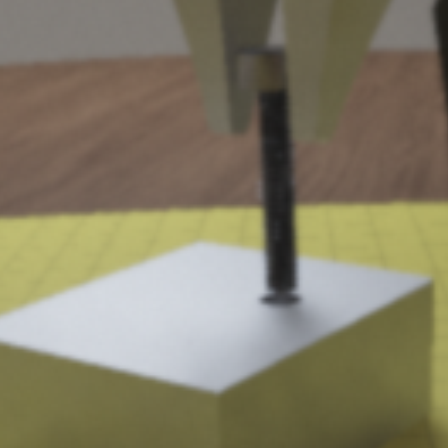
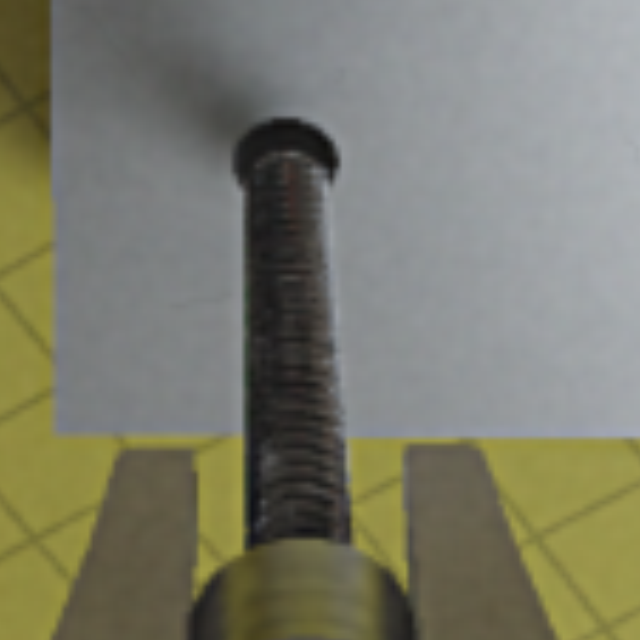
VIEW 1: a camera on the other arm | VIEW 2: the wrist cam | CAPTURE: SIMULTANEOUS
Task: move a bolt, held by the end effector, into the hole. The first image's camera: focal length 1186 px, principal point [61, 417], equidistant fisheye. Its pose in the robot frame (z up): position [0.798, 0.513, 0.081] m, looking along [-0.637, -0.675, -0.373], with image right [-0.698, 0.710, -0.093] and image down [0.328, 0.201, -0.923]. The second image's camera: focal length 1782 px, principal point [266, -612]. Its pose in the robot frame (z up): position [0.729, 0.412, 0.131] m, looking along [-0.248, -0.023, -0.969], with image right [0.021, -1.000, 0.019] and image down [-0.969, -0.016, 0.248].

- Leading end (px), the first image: [281, 288]
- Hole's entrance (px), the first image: [280, 299]
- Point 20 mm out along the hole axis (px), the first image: [275, 177]
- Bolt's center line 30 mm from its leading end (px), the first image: [274, 104]
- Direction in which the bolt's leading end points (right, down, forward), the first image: [0.09, 0.92, 0.38]
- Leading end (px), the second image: [286, 185]
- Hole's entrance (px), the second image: [285, 163]
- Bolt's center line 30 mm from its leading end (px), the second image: [300, 576]
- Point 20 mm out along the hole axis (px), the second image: [295, 391]
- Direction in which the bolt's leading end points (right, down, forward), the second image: [-0.01, -0.25, 0.97]
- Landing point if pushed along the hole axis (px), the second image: [285, 169]
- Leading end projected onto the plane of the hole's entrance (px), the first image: [282, 298]
